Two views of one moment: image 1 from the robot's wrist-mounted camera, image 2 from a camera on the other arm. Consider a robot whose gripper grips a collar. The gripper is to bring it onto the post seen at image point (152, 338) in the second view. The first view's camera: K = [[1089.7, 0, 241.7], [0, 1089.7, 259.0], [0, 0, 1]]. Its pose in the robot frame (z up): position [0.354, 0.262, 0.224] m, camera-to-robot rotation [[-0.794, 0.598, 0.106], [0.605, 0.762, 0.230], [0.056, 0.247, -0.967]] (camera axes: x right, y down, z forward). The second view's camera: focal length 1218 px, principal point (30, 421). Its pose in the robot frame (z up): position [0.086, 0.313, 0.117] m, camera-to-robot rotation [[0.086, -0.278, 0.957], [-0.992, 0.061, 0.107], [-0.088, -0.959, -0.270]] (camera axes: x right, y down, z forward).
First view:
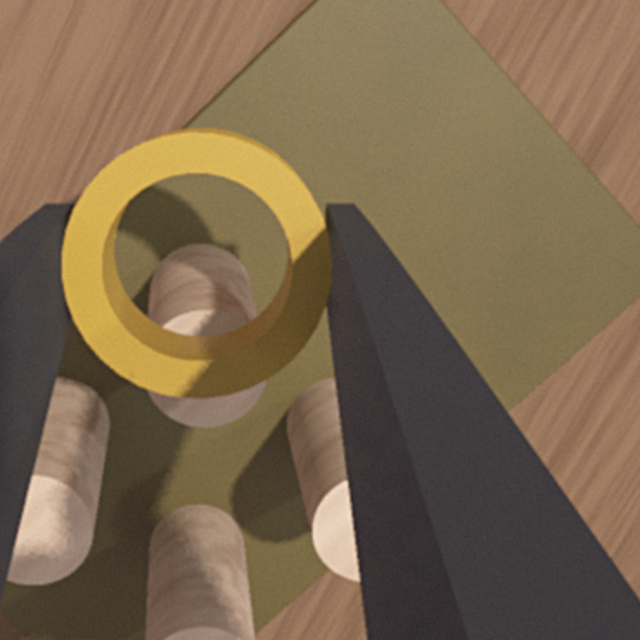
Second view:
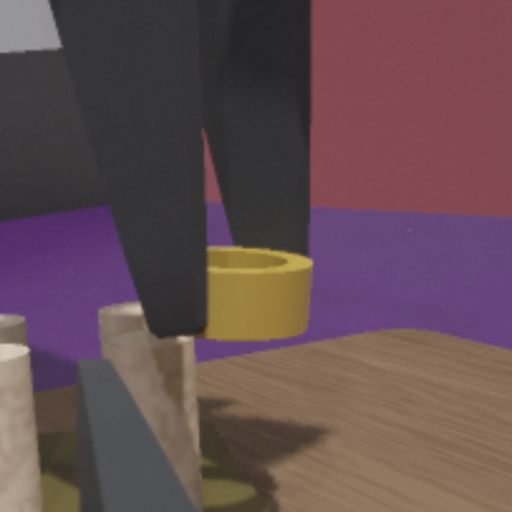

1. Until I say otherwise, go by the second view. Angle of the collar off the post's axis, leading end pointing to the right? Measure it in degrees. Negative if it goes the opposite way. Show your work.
Leading end at (225, 323)
10 mm back along its center line: (227, 282)
If it were straight, that would be at (223, 282)
The difference has a component of 4.4 px to the right
At about 4.26 px/mm, that's 4.4 / 4.26 = 1.0 mm
Its tail end leans asin(1.0 / 10) = 6° that way, so its leading end points to the left
Final answer: -6

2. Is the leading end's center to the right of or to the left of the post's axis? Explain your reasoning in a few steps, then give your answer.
Leading end at (225, 323), post at (152, 338)
Gap along the axis ≈ 5.1 mm
Pushed straight on, it lands at (226, 344)
Its miss has a component of 73.4 px to the right
Scale that way ≈ 4.09 px/mm
Offset = 73.4 / 4.09 = 17.9 mm
Final answer: Right

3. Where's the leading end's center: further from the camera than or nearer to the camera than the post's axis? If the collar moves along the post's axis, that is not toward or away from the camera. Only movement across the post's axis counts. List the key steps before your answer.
The second view: leading end at (225, 323), post at (152, 338)
The first view: leading end at (201, 251), post at (205, 369)
Let g be the gap along the axis, d the offset away from the second view's camera, and s the offset to the right in the second view
s ≈ 18.0 mm
In the second view it looks 2.3 mm out along the axis: 0.98 g + 0.21 d - 0.01 s = 2.3
In the first view it looks 0.5 mm across the axis (right is positive): -0.84 d - 0.54 s = 0.5
Solving: g = 5.1 mm, d = -12.2 mm
Final answer: Nearer
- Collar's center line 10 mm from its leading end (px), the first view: (198, 261)
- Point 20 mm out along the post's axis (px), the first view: (209, 415)
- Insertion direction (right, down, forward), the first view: [-0.06, -0.25, 0.97]
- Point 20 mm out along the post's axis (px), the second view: (147, 259)
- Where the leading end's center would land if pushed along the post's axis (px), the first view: (200, 243)
